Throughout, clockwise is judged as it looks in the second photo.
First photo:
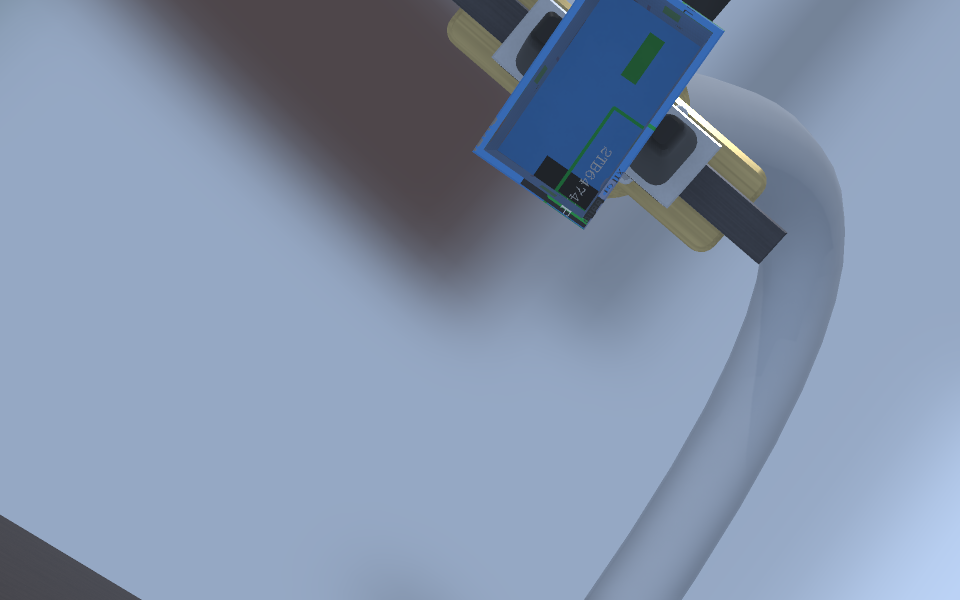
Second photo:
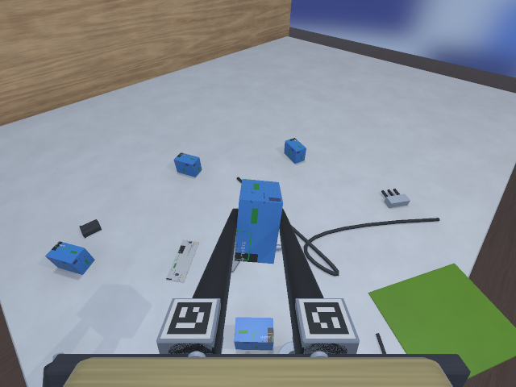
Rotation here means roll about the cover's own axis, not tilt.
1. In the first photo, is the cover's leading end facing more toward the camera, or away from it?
toward

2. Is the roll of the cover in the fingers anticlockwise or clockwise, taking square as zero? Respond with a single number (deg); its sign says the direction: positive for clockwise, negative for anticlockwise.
+6

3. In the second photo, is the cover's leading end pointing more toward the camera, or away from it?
away
